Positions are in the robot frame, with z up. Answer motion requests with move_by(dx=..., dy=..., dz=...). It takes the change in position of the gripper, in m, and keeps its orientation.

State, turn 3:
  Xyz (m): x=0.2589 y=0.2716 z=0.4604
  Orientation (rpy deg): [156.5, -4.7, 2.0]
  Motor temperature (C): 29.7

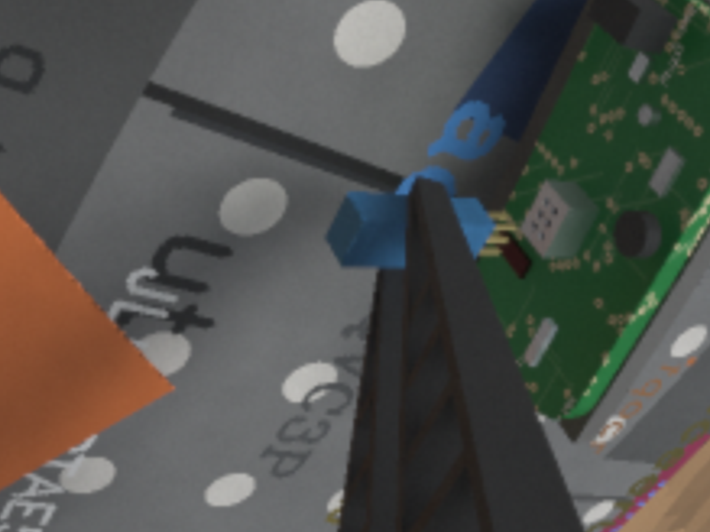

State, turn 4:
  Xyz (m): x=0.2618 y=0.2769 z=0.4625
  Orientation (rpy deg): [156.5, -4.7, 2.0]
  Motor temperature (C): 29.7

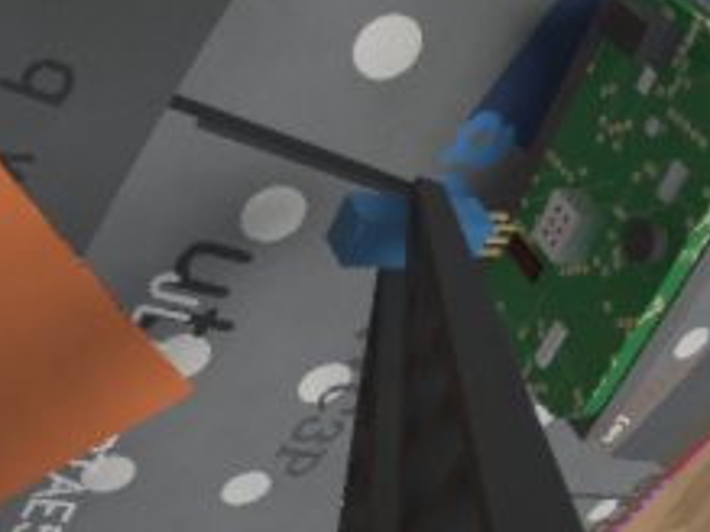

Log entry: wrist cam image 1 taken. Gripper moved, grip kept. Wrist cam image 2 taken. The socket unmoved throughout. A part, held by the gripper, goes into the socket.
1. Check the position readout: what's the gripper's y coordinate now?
0.2769 m
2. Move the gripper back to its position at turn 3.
move_by(dx=-0.0029, dy=-0.0053, dz=-0.0021)
